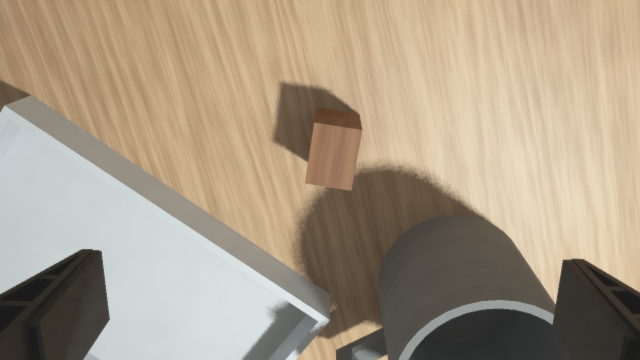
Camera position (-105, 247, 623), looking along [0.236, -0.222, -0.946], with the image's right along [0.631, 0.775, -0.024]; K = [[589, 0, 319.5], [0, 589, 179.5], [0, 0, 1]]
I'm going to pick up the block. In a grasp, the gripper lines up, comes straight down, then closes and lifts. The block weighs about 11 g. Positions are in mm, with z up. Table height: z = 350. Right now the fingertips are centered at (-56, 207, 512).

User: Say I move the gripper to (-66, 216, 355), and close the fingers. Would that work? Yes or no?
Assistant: No

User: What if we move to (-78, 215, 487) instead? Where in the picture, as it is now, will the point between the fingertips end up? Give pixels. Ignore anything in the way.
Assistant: (299, 160)
